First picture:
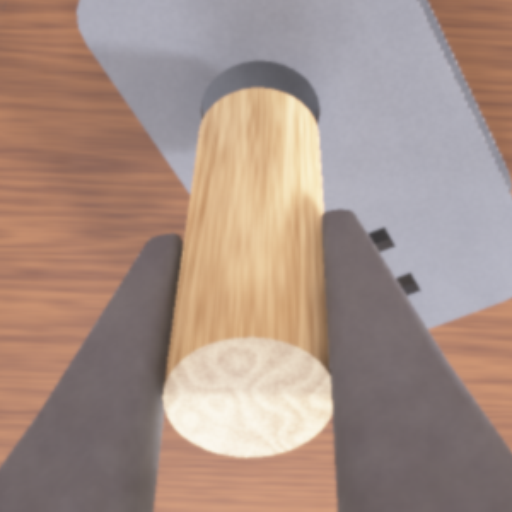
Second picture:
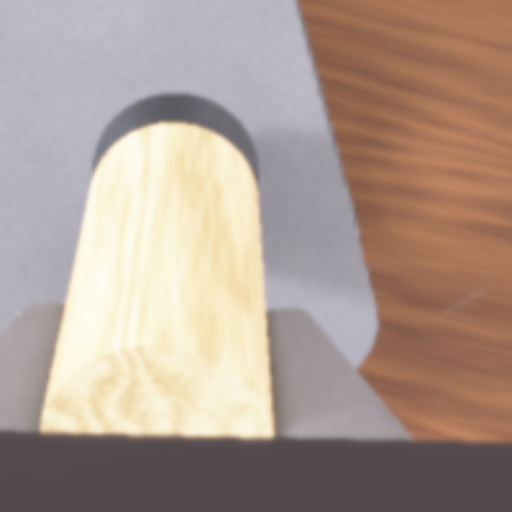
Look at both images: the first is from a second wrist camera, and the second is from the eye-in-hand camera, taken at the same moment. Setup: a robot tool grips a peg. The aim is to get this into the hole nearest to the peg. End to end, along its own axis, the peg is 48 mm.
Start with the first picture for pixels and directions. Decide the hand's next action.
It's lined up and straight, so push it straight in.
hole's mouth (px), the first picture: [260, 112]
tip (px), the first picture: [258, 138]
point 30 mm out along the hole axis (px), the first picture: [256, 239]
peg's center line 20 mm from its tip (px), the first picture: [255, 226]
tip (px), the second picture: [173, 201]
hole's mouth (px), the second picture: [175, 171]
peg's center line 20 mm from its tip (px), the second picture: [168, 285]
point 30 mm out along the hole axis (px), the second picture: [166, 292]
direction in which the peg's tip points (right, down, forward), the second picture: [0.04, -0.40, 0.92]
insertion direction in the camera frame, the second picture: [0.04, -0.40, 0.92]
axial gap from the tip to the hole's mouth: 8 mm
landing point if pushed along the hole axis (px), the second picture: [175, 174]
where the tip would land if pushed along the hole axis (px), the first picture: [259, 110]
